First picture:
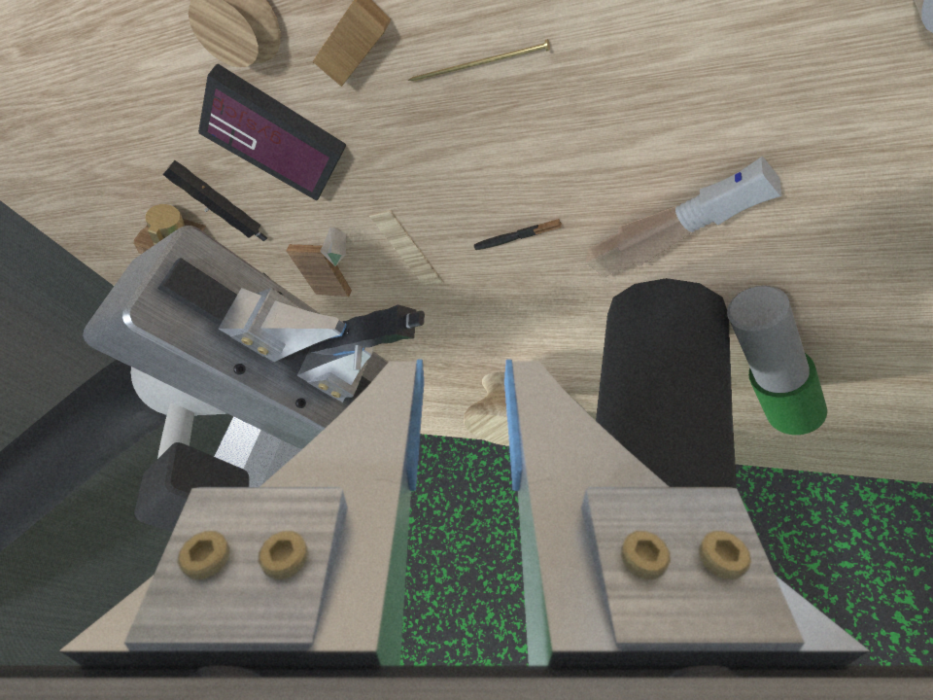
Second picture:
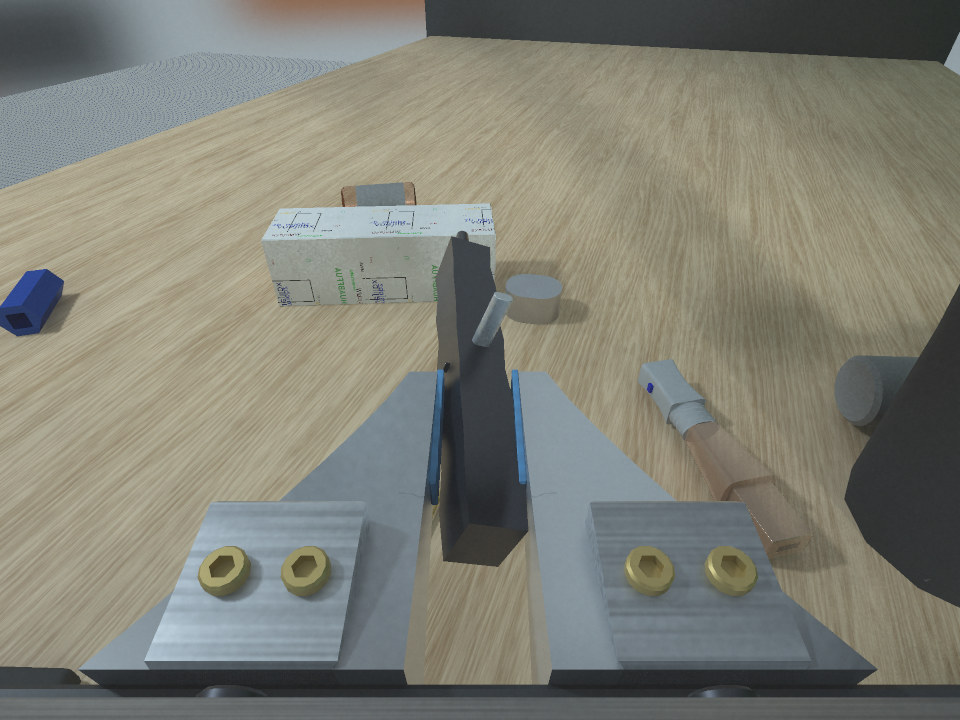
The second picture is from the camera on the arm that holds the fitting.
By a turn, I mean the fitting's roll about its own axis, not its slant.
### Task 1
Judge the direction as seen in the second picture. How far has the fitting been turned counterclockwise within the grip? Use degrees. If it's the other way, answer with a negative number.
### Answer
-20
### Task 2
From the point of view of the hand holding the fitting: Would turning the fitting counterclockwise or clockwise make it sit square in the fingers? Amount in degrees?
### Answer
counterclockwise, 20°
